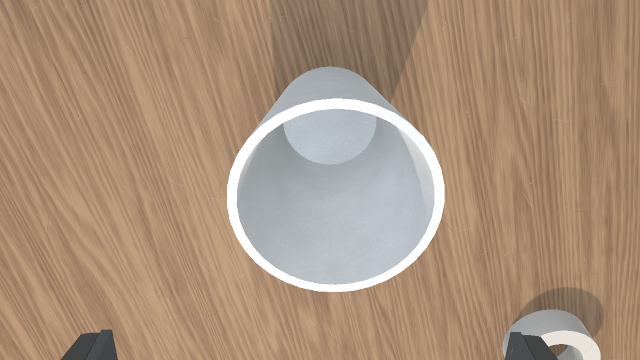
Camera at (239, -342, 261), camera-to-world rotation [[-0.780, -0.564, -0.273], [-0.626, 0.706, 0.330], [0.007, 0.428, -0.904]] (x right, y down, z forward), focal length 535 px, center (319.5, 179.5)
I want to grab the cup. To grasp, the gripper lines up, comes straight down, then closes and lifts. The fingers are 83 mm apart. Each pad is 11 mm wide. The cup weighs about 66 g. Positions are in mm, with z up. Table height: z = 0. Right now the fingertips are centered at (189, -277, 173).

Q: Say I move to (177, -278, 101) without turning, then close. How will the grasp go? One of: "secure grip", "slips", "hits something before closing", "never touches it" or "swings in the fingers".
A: never touches it
